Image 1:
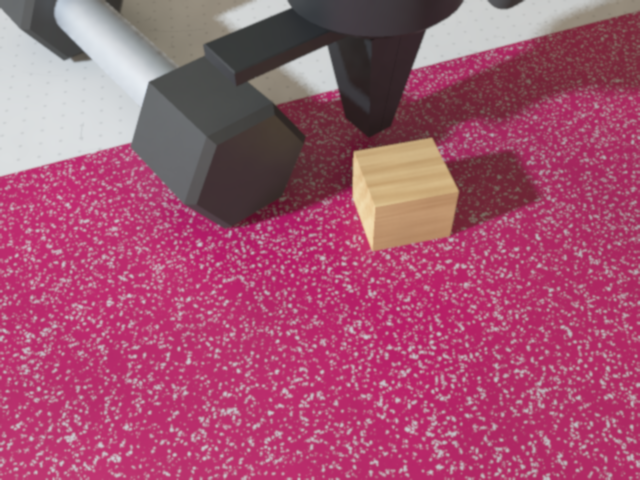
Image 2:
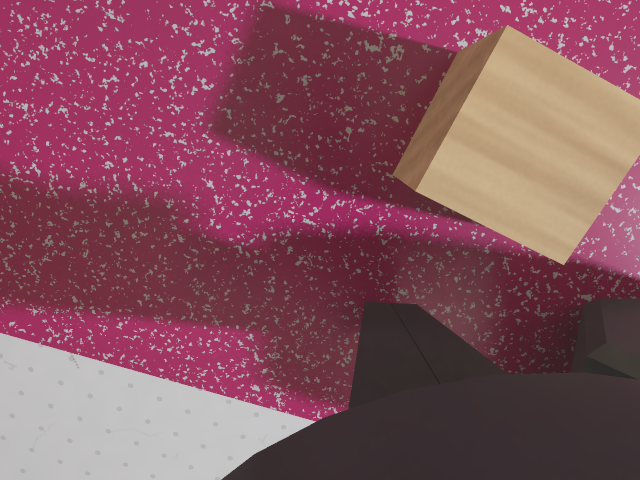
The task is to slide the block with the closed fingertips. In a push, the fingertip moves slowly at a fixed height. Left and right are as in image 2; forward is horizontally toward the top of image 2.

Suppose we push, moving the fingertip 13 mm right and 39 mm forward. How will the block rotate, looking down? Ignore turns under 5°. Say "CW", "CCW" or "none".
CW

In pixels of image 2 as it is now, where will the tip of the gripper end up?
(453, 173)

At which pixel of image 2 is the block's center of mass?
(506, 149)

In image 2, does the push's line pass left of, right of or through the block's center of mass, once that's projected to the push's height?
Left of it
